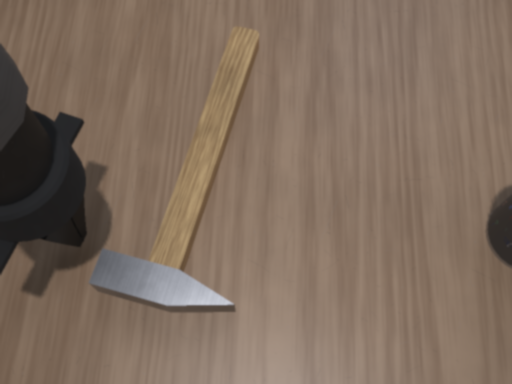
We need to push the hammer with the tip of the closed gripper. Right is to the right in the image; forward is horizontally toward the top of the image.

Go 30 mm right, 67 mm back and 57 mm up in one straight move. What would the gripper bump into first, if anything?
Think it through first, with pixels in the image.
Path of the gripper's tip: (74, 237) to (81, 302)
Height above the table: 14 mm to 71 mm
Nothing is in the way.
Answer: Nothing
